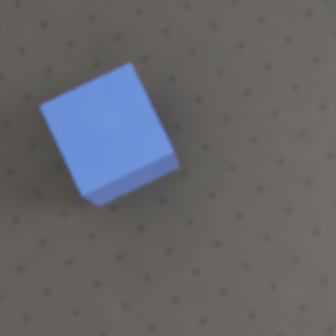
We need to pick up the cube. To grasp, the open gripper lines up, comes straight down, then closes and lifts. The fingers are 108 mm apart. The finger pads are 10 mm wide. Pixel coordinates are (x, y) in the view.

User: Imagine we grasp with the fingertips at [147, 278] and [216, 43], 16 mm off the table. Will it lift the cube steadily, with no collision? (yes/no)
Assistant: no
